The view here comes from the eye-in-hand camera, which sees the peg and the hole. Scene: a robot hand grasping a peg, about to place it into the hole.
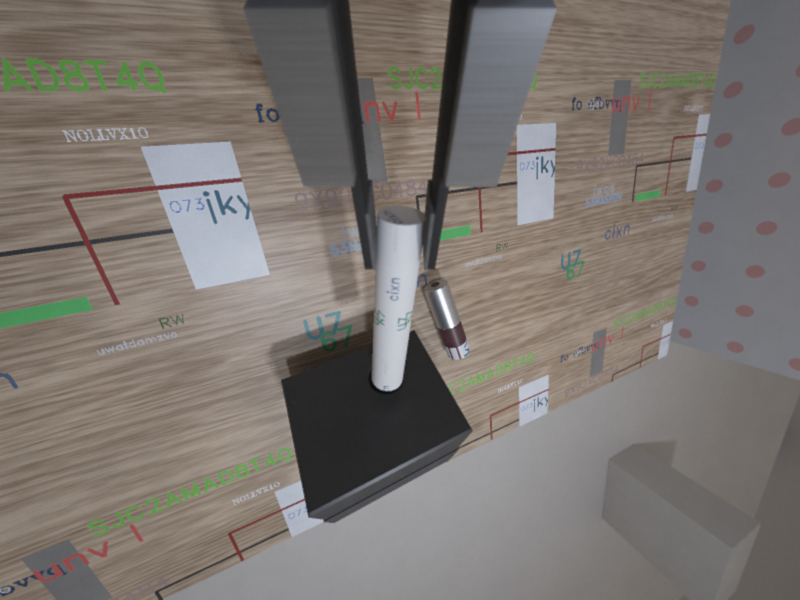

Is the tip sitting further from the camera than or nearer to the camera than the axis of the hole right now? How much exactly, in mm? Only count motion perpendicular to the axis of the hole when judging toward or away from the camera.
7.4 mm nearer
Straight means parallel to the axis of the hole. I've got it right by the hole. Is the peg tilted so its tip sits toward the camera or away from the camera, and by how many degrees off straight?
Tip toward the camera, 11°
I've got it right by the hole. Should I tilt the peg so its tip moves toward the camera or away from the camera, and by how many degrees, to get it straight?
Tip away from the camera, 11°
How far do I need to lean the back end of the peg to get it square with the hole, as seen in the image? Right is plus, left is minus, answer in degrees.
-3°
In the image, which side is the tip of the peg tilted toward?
Left
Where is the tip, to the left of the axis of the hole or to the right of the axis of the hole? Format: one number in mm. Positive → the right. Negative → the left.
0.8
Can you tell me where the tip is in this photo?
x=387, y=377
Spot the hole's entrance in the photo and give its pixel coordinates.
x=386, y=376
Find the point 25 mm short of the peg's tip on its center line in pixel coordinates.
x=389, y=350
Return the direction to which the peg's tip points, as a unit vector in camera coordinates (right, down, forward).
[-0.08, 0.77, 0.63]
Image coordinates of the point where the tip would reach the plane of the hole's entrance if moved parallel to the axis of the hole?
x=387, y=386
